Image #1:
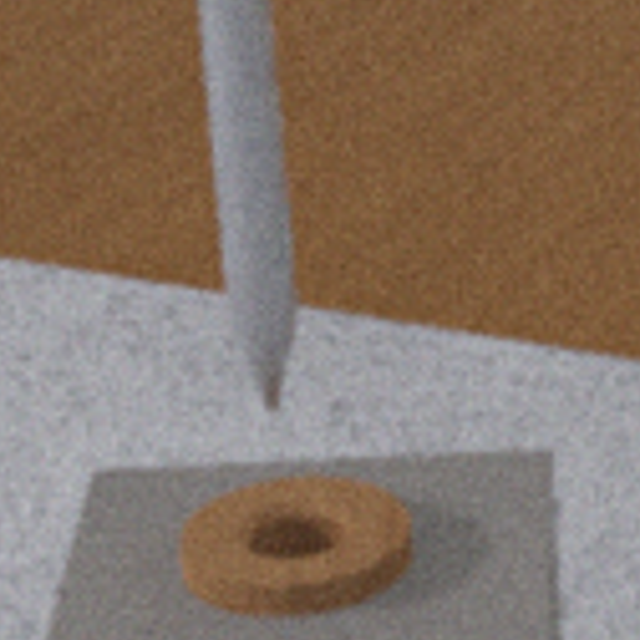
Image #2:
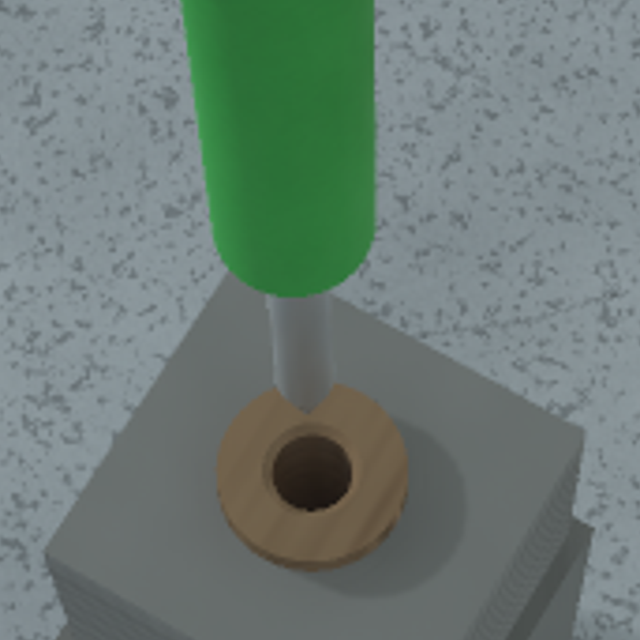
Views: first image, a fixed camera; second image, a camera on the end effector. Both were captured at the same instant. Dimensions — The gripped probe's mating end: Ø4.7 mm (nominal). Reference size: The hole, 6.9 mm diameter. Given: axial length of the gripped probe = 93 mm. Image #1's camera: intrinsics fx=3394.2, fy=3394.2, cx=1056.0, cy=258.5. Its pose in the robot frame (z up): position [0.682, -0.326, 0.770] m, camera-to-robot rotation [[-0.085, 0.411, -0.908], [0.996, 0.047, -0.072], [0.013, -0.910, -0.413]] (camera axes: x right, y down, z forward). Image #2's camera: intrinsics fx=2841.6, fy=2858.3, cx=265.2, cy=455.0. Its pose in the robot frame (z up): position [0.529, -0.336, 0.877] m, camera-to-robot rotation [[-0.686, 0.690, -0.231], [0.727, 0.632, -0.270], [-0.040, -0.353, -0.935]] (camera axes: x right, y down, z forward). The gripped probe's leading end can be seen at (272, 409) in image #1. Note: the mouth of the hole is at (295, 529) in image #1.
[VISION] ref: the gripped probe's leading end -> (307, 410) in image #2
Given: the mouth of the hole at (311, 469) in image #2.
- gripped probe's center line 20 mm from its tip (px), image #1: (248, 151)
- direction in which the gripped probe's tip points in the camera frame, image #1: [-0.01, 0.91, 0.41]
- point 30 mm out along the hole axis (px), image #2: (301, 330)
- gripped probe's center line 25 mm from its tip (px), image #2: (298, 286)
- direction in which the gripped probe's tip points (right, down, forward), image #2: [0.04, 0.35, 0.93]
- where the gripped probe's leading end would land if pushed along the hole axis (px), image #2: (310, 449)
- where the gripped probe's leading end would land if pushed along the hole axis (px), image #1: (282, 520)
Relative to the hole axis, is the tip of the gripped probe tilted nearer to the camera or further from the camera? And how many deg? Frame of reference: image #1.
0.0°
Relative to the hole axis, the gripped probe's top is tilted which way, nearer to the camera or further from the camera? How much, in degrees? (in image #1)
0.0°
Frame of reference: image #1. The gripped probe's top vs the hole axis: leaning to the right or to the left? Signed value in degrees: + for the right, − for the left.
0.0
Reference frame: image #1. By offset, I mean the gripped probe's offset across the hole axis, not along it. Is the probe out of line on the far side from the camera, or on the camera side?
On the far side from the camera, 2 mm.
